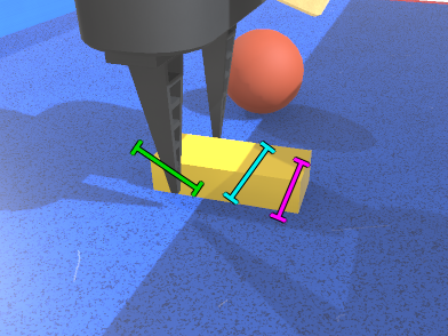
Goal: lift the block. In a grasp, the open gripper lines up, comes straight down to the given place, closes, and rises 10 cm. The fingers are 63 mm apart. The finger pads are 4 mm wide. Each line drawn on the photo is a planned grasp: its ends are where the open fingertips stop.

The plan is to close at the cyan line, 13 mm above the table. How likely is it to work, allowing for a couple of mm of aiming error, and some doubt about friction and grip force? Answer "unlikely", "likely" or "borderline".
likely
